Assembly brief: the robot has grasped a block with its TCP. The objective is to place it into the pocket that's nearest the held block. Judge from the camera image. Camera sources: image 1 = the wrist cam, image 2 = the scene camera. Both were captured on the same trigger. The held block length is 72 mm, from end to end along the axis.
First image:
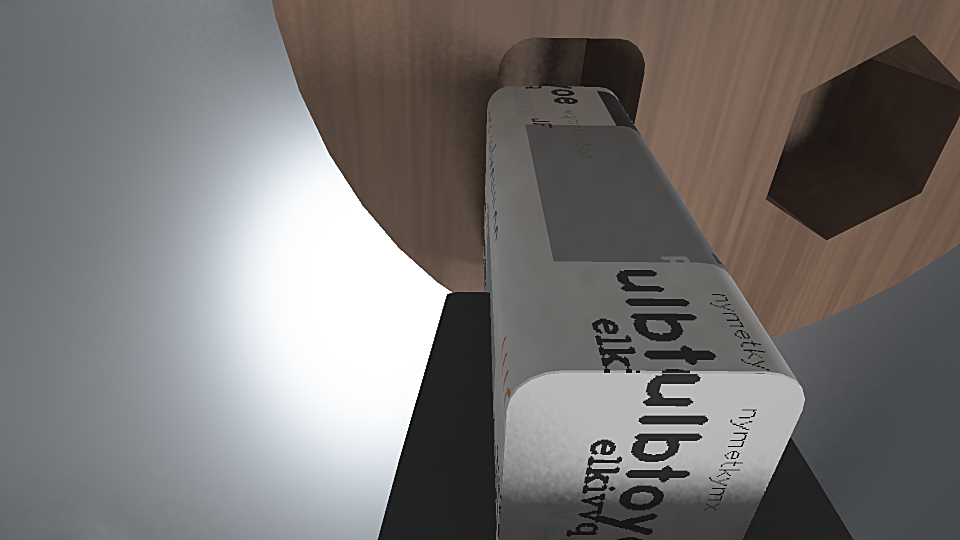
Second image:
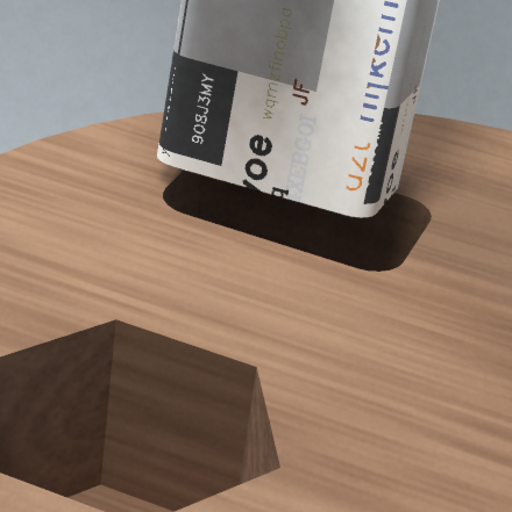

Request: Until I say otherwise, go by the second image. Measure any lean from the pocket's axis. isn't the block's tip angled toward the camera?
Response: yes
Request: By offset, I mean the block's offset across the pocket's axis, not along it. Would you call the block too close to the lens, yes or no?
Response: No
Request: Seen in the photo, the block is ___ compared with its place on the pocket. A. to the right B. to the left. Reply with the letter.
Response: B
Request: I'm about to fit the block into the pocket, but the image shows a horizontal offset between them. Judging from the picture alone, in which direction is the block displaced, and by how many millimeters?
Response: Left, 4.2 mm.
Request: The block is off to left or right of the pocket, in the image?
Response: Left
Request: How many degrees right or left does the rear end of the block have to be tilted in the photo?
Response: 2° left.
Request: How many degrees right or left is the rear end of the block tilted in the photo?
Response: 2° right.
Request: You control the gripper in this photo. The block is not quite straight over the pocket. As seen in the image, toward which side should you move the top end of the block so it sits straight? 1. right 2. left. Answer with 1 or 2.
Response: 2
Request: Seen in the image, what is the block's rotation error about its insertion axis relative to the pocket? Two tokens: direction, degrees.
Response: anticlockwise 2
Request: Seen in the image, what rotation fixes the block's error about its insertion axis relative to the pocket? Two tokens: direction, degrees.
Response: clockwise 2
